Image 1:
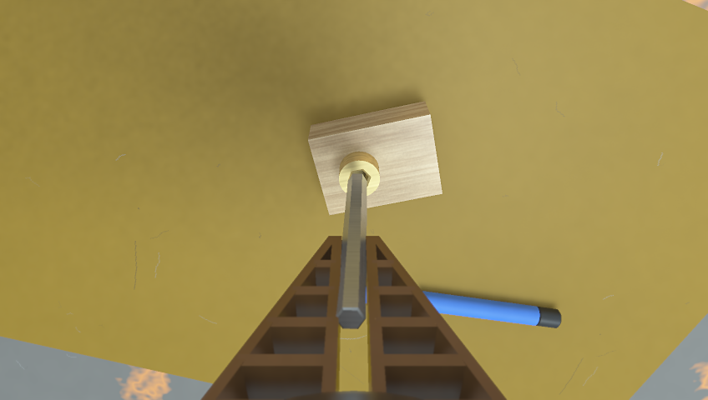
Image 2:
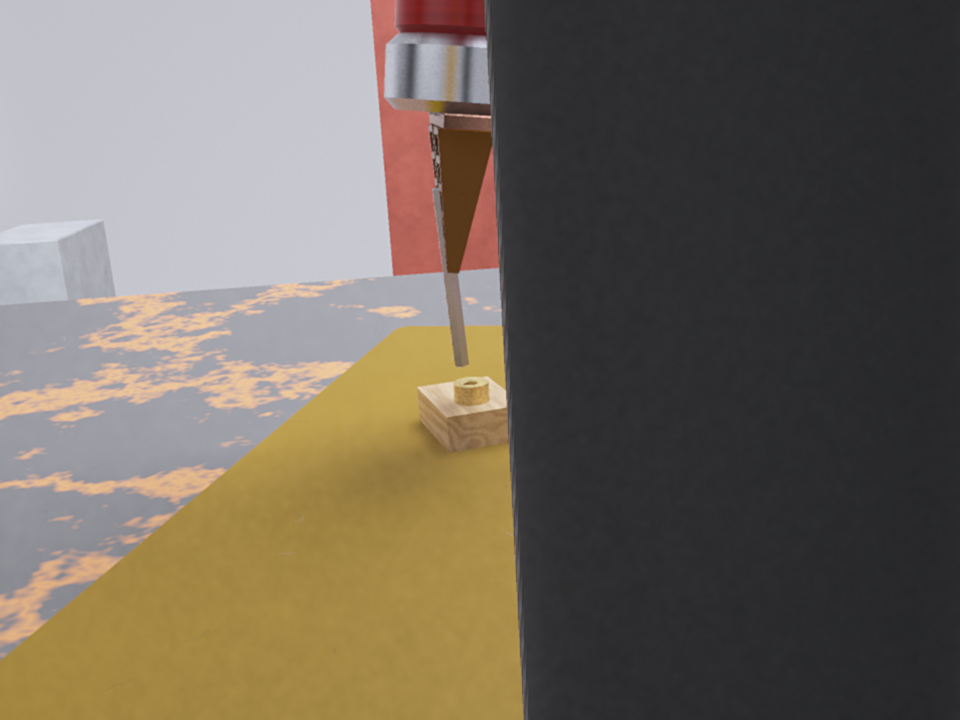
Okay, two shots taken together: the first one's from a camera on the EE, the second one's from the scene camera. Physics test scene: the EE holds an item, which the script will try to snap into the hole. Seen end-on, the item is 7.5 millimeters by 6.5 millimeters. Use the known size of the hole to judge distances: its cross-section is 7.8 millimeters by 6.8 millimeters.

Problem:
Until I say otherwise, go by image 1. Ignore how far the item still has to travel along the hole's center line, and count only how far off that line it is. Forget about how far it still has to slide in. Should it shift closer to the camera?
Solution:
No

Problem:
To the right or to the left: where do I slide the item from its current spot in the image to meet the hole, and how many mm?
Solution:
To the right, 0.8 mm

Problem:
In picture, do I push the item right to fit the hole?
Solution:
Yes

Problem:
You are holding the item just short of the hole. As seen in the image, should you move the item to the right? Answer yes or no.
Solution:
Yes

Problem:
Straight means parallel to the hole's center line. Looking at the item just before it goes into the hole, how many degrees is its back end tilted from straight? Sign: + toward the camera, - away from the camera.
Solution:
+3.5°

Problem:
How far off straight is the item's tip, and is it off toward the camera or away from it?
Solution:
3.5°, away from the camera

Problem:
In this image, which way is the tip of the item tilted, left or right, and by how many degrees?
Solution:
Right, 1.5 degrees

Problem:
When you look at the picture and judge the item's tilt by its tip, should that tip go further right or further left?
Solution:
The tip should go further left.

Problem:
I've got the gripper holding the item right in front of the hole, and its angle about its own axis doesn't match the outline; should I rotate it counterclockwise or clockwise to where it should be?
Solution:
Rotate it 12.4° counterclockwise.
